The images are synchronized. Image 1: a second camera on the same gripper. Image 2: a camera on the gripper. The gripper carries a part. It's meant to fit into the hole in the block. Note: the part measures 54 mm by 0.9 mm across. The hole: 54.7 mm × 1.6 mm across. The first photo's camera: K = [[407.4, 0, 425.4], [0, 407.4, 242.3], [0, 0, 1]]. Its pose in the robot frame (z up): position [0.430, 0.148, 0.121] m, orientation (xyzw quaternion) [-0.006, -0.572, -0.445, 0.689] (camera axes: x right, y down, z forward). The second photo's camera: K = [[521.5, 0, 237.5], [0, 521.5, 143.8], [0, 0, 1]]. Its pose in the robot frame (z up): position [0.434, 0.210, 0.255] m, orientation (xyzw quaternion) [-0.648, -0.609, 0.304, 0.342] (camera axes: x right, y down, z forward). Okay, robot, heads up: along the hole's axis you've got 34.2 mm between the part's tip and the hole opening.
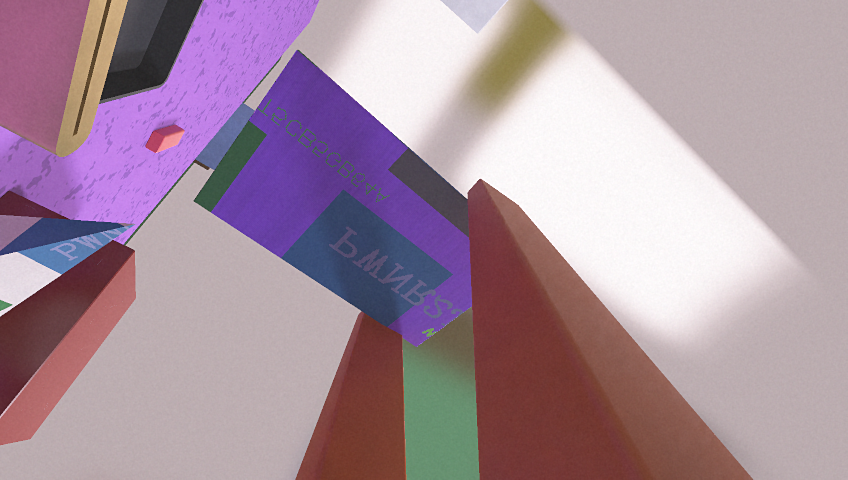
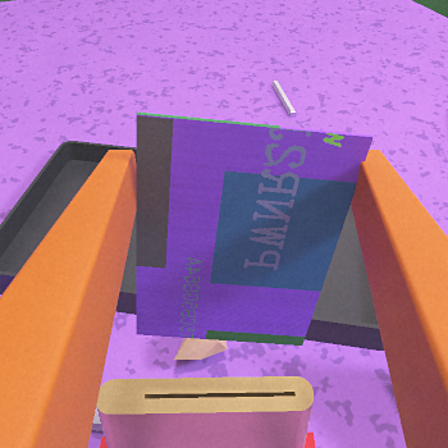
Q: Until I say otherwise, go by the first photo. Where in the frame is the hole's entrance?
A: [97, 44]

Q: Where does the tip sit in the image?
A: [239, 133]

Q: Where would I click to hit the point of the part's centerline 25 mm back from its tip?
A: [320, 193]

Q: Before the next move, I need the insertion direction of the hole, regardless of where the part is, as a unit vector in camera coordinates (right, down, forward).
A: [-0.79, -0.50, -0.35]

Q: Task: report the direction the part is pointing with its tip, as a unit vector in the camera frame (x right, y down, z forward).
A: [-0.73, -0.58, -0.36]

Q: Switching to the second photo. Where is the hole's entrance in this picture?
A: [220, 395]

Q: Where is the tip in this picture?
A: [220, 339]

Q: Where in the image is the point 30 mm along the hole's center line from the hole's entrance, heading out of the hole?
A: [220, 346]

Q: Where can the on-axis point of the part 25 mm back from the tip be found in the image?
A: [228, 291]

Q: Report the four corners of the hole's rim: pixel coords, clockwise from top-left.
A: [146, 394], [293, 391], [293, 396], [146, 398]

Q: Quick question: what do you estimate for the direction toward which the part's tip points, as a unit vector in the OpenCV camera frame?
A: [-0.12, 0.79, 0.60]

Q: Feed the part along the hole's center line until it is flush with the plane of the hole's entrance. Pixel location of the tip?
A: [220, 395]

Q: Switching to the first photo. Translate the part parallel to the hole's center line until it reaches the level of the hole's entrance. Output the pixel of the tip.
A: [97, 44]

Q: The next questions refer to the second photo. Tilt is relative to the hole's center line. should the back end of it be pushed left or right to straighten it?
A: left

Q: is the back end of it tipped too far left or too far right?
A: right

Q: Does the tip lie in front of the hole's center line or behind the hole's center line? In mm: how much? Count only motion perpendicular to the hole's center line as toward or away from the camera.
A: 0 mm

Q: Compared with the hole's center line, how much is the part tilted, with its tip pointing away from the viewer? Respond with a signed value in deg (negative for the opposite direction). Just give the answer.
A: 2

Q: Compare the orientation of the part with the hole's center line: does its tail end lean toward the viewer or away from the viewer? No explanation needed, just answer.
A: Toward

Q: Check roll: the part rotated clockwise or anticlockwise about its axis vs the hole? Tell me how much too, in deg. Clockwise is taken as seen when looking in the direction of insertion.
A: Clockwise, 2°

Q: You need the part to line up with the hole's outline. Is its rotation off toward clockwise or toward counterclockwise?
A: It's off toward clockwise.
